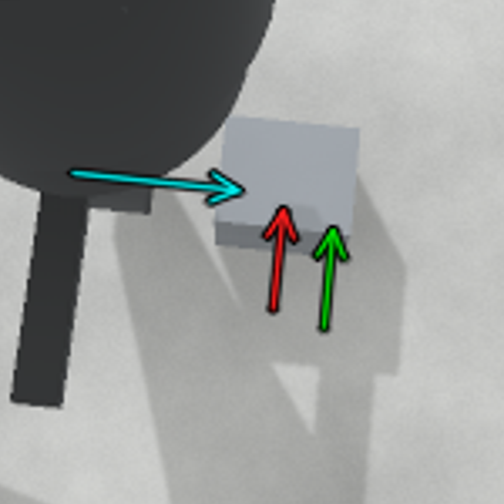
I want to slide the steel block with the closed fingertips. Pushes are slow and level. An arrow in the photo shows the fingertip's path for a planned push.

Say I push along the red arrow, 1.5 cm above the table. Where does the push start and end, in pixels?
From (273, 309) to (283, 210)

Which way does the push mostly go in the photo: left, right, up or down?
up

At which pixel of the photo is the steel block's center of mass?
(285, 188)

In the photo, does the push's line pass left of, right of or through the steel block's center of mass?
Through it

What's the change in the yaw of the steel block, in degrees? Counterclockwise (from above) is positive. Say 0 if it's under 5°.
0
